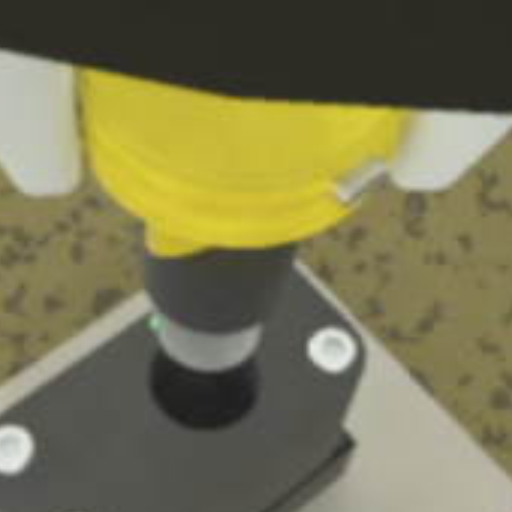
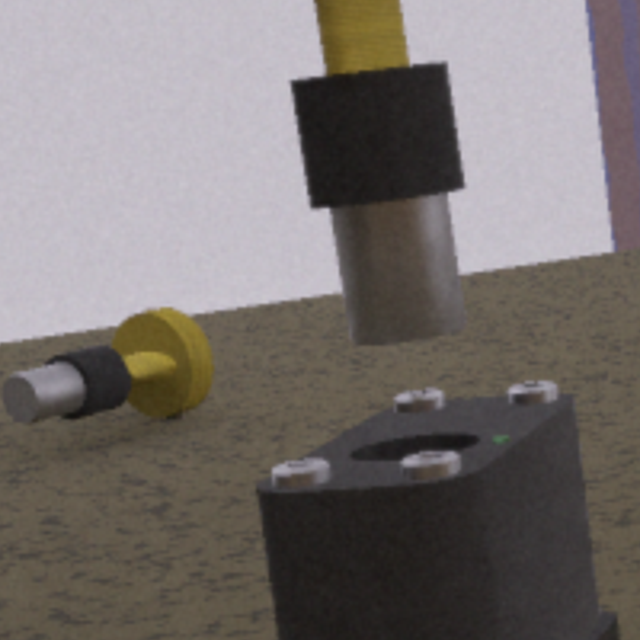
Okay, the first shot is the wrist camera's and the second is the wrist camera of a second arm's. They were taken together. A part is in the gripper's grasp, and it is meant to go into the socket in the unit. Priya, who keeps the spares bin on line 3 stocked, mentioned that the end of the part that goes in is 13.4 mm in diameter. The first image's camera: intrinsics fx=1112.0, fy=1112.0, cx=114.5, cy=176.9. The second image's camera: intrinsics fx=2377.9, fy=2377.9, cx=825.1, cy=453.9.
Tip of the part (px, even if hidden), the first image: [207, 323]
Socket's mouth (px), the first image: [204, 377]
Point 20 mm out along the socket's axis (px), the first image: [212, 309]
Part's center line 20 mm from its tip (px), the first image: [217, 248]
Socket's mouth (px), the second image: [414, 447]
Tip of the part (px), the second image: [409, 336]
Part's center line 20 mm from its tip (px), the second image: [382, 162]
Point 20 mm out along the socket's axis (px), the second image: [392, 276]
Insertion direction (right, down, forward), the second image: [0.09, 0.98, 0.20]
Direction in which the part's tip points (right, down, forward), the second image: [0.12, 0.98, 0.17]
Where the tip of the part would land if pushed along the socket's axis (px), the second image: [423, 447]
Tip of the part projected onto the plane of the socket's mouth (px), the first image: [203, 367]
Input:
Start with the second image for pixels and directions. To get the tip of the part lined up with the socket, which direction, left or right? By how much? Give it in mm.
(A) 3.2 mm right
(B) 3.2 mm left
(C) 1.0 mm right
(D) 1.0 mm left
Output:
D
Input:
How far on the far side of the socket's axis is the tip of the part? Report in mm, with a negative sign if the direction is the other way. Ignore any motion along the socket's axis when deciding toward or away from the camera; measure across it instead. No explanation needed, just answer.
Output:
-1.3
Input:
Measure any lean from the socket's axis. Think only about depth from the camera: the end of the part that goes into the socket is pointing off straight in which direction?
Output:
Toward the camera
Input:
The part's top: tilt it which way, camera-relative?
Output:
Toward the camera.
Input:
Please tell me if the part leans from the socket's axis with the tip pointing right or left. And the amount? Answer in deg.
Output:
1° right
